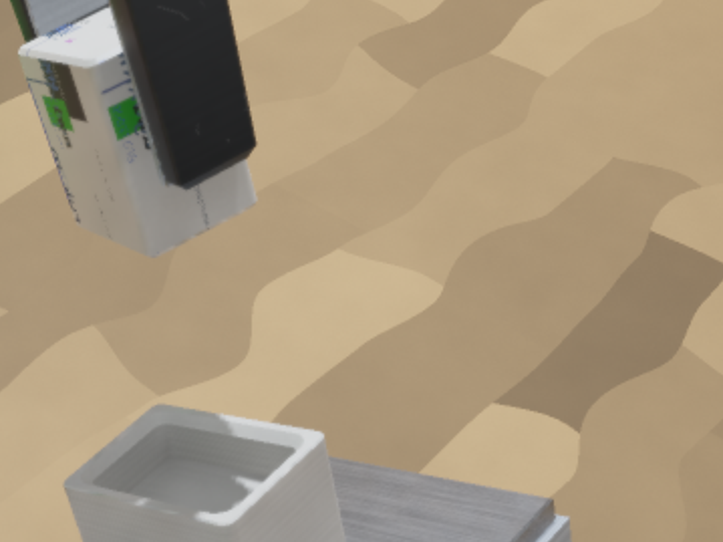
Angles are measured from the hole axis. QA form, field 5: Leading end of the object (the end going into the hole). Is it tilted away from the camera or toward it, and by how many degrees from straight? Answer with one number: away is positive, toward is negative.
-2.8°
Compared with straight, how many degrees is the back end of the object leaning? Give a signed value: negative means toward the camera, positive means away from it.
+2.8°
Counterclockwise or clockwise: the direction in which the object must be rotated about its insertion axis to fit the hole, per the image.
counterclockwise
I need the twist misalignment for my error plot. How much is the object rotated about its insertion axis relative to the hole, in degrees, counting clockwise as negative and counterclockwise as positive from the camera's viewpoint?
-22.7°
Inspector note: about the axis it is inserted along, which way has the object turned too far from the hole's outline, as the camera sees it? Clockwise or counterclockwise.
clockwise
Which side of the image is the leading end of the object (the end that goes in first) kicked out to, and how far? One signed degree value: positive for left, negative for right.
-2.5°
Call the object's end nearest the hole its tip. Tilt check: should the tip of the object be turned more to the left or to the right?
left
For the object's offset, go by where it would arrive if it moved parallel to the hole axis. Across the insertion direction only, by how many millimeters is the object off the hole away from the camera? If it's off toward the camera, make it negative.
+17.5 mm
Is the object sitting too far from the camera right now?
Yes
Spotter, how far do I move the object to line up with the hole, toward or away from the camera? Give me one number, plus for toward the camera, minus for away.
+17.5 mm
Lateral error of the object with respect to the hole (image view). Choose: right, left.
Right
